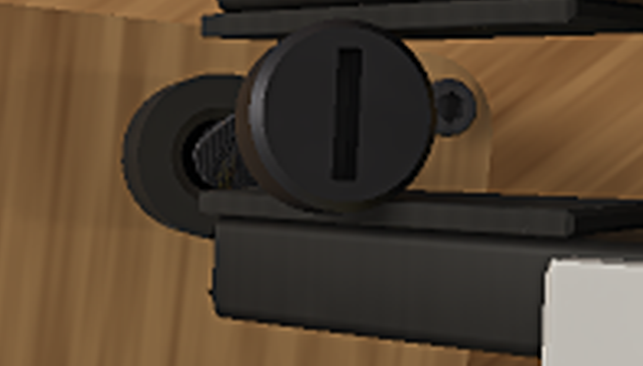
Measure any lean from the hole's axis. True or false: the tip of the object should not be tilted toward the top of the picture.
False
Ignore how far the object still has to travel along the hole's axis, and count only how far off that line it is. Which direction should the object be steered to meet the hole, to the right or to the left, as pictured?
It should be steered to the right.
